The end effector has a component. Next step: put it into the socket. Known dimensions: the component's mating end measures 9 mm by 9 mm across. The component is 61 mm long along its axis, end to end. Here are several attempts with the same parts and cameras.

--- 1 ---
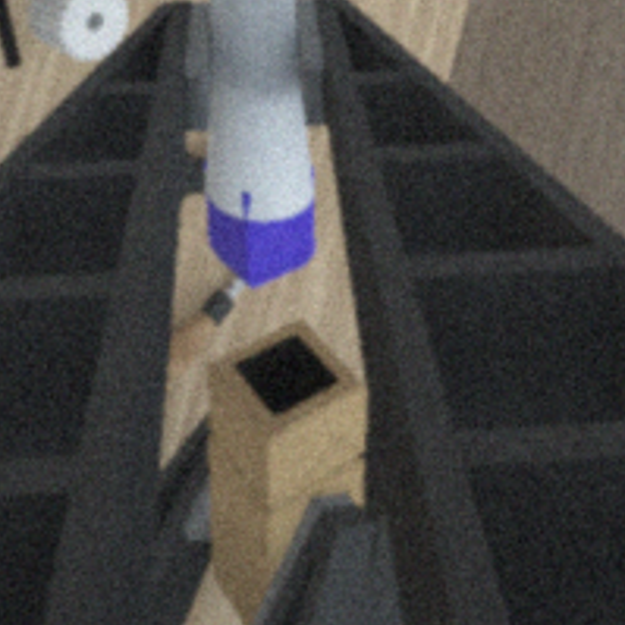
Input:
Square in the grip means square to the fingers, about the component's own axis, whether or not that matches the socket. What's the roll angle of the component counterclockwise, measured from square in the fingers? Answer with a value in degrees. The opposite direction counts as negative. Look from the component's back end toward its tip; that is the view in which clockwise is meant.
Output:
+32
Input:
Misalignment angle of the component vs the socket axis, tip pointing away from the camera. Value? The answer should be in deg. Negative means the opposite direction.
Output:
-4
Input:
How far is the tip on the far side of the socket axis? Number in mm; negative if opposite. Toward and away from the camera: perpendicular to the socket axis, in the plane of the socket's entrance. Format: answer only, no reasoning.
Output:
-2
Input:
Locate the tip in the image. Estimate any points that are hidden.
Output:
(261, 259)
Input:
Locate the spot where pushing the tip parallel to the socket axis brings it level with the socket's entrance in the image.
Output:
(261, 386)

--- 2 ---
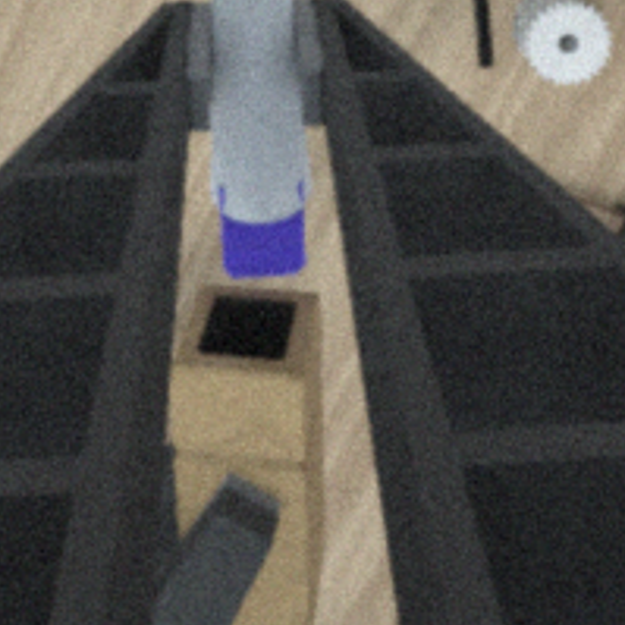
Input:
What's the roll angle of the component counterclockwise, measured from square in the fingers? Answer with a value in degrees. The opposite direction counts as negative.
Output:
0
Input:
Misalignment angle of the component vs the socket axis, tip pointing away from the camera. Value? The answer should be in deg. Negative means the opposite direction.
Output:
+3
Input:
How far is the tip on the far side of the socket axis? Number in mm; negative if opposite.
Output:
+7
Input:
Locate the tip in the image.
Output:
(264, 254)
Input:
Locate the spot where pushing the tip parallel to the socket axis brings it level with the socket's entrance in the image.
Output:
(265, 281)

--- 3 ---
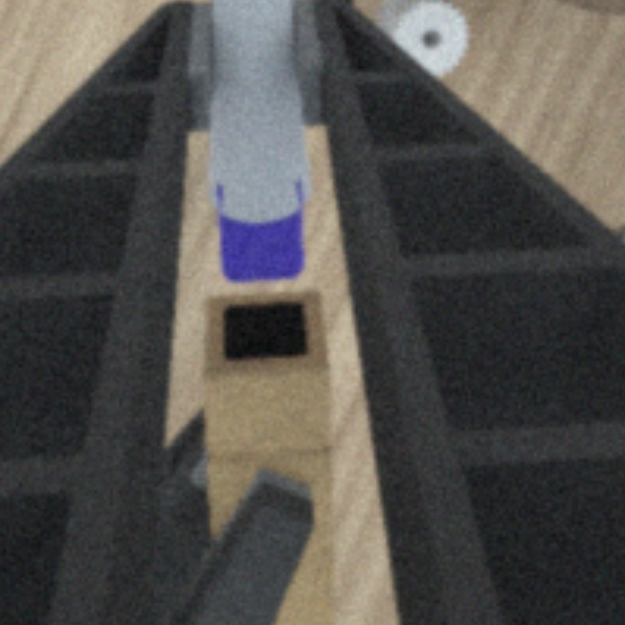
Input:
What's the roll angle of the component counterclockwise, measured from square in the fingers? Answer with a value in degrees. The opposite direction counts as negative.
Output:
0
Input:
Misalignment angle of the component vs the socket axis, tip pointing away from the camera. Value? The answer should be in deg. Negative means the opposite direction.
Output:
0
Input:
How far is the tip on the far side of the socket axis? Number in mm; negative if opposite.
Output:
0
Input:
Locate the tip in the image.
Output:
(262, 260)
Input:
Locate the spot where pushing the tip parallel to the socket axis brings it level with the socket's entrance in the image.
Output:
(265, 329)

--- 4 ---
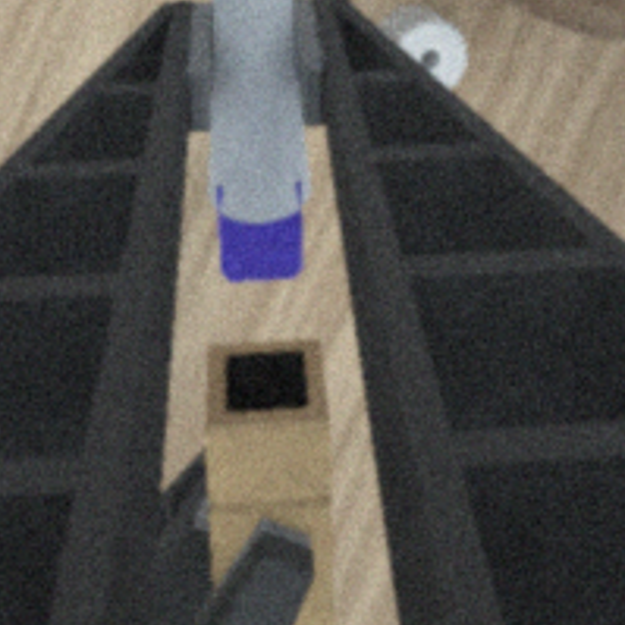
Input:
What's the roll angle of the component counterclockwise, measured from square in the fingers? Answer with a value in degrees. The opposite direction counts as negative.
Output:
0
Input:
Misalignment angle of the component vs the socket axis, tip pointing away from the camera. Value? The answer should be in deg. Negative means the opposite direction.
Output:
0
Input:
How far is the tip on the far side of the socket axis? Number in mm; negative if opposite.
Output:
0
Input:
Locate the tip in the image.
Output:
(261, 259)
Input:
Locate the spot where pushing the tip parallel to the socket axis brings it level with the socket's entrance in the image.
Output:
(266, 380)

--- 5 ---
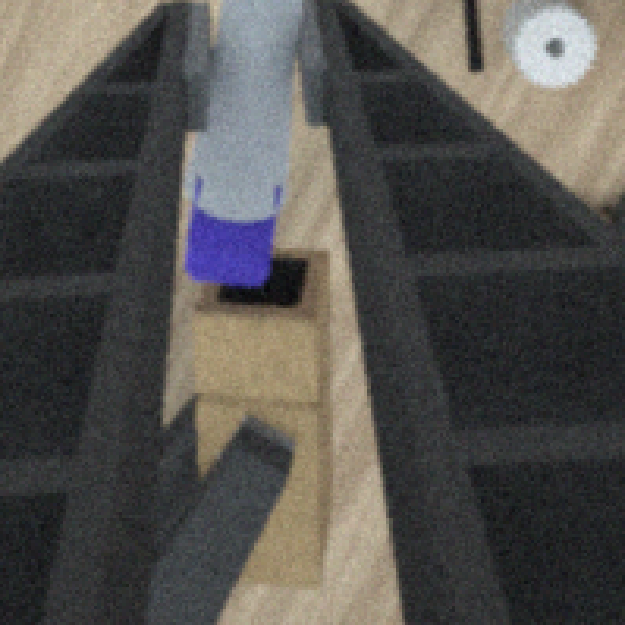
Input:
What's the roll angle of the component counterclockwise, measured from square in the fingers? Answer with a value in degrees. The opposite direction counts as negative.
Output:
0
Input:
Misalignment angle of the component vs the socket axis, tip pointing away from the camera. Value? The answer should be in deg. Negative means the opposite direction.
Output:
-1
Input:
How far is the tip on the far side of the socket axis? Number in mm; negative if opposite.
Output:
-4
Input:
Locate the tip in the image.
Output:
(225, 263)
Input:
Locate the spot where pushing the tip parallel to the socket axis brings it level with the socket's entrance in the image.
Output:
(226, 300)

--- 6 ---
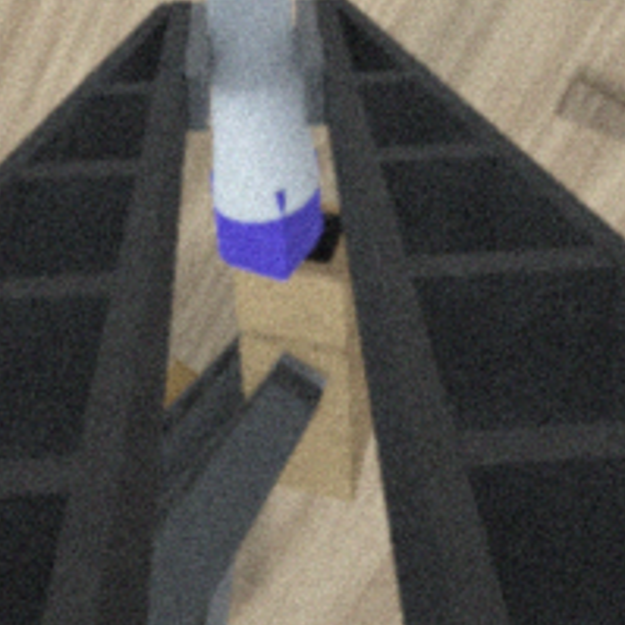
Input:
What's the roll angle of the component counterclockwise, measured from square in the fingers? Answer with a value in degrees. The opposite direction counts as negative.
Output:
-31
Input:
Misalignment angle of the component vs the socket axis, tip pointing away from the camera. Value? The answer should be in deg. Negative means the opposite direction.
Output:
-2
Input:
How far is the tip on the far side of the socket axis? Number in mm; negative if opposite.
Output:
-10
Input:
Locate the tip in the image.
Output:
(272, 252)
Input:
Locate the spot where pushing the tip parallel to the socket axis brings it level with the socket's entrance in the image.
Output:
(275, 296)

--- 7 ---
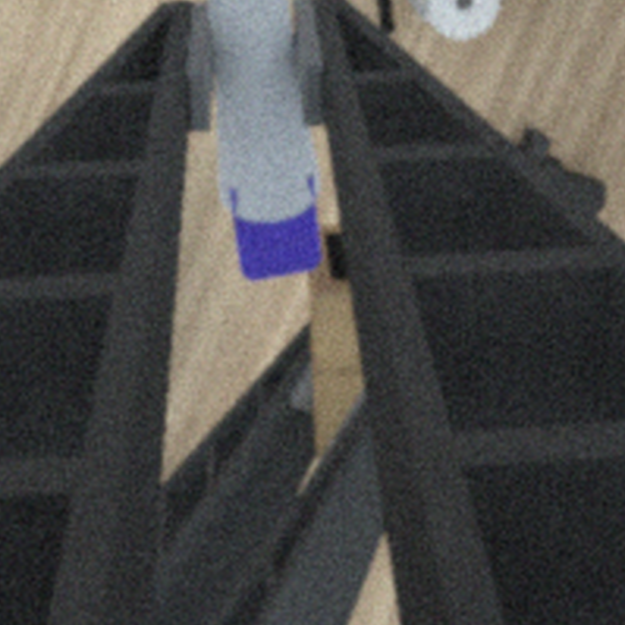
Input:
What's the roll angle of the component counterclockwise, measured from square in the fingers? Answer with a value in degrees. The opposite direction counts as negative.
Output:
+5
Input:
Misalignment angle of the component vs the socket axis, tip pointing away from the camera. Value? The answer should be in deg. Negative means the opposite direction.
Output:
+2
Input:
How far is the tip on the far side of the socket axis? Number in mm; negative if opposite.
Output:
-7
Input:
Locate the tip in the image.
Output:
(278, 254)
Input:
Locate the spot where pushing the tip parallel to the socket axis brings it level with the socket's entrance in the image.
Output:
(280, 294)
